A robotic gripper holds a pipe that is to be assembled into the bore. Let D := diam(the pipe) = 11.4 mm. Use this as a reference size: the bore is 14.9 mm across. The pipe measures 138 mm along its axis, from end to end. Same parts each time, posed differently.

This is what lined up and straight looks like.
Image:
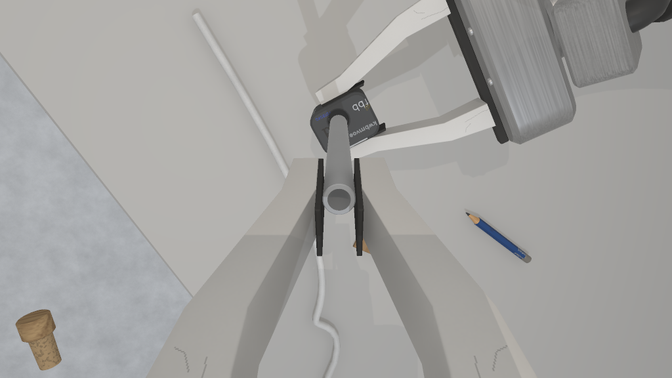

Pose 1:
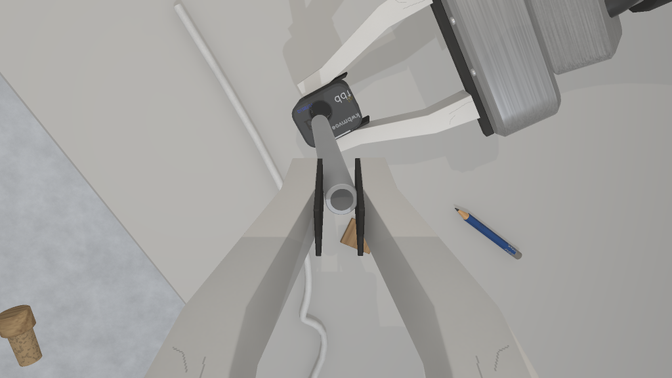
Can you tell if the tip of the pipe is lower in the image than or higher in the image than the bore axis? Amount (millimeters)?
Lower, 5.7 mm
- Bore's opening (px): (320, 112)
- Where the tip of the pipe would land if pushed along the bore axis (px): (320, 120)

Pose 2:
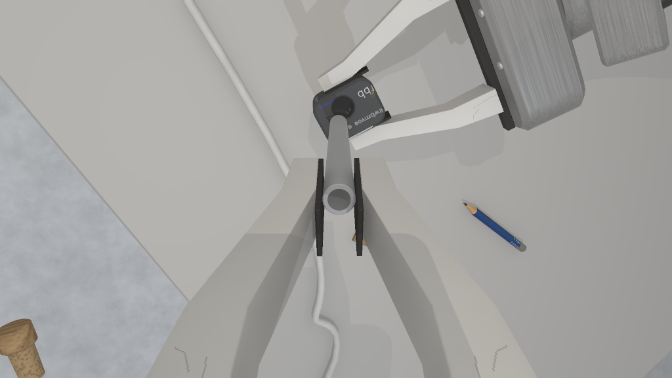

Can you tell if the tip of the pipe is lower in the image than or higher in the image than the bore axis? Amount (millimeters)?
Lower, 10.1 mm
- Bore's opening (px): (343, 107)
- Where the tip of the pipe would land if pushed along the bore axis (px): (338, 123)

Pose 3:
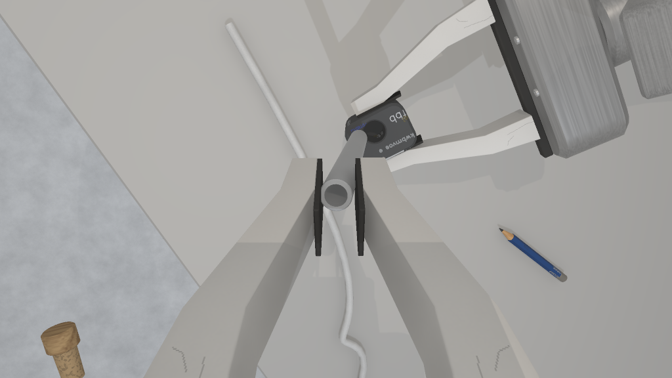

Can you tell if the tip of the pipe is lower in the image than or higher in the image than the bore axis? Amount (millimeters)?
Lower, 4.2 mm
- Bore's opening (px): (374, 131)
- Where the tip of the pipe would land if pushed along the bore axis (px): (358, 138)

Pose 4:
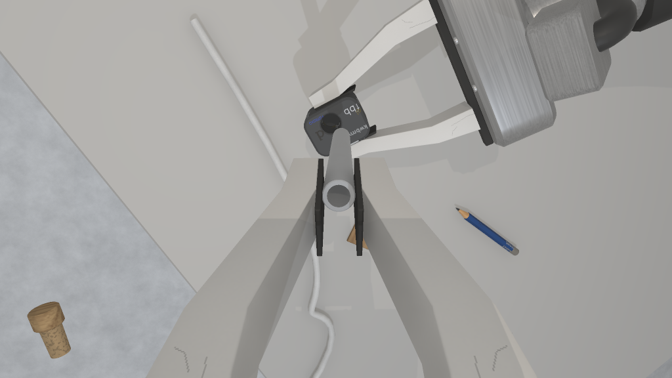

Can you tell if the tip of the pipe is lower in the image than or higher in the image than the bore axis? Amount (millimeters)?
Lower, 2.9 mm
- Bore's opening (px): (330, 123)
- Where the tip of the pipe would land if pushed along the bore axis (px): (341, 127)

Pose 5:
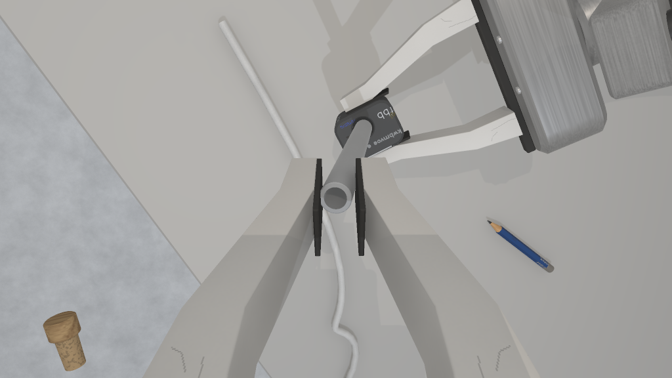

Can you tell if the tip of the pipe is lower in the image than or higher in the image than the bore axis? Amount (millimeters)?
Higher, 1.9 mm
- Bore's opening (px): (363, 128)
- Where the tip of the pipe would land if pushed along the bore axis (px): (363, 125)

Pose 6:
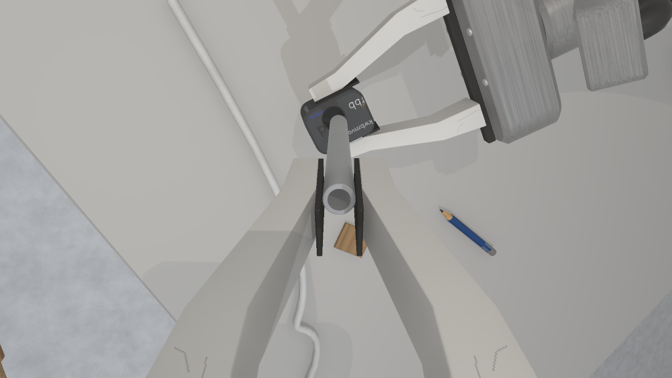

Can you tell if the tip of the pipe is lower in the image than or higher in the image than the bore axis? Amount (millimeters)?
Lower, 3.1 mm
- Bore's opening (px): (333, 118)
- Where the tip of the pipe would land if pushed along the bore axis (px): (338, 122)

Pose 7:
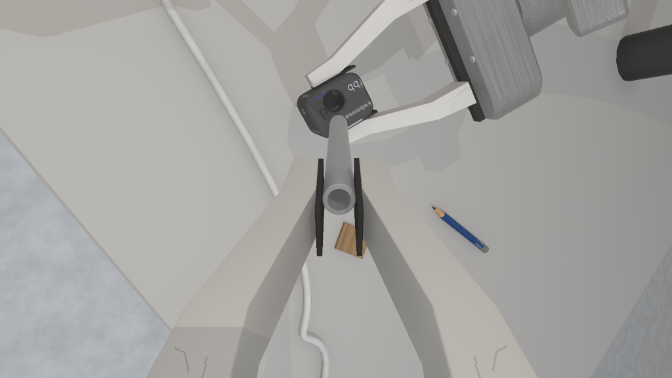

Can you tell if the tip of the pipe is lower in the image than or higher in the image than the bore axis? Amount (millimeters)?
Lower, 14.5 mm
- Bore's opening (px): (334, 101)
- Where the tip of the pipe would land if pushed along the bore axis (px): (334, 122)
